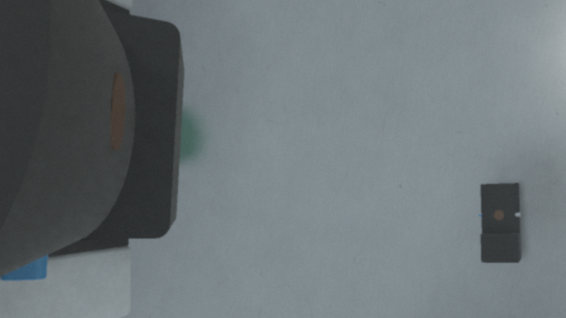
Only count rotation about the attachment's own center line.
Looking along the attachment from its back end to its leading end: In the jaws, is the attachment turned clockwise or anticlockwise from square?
clockwise
